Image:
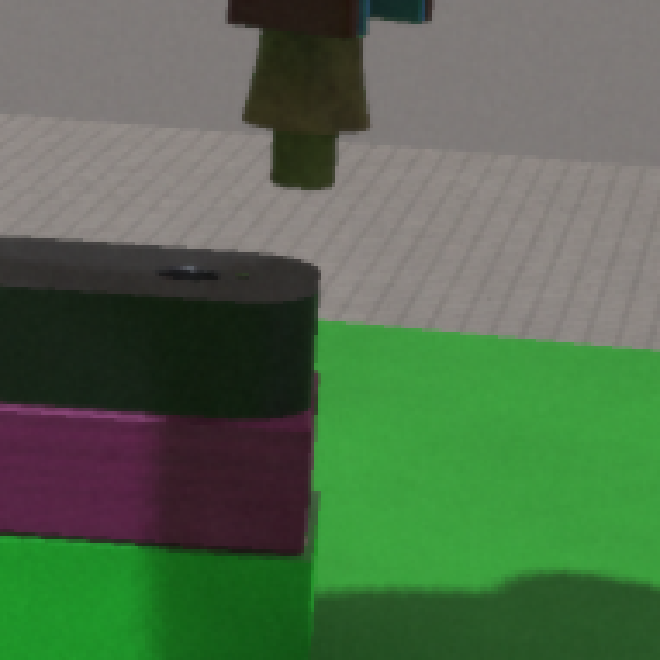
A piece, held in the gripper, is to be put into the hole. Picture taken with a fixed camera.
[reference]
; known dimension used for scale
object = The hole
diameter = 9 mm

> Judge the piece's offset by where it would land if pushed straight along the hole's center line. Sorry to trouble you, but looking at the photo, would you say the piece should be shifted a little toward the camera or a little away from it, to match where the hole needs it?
away
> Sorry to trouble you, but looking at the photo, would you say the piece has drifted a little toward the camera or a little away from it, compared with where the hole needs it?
toward
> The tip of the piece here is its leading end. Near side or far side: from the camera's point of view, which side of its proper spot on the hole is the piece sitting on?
Near side
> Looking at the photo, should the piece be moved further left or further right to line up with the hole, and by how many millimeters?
Further left, 14 mm
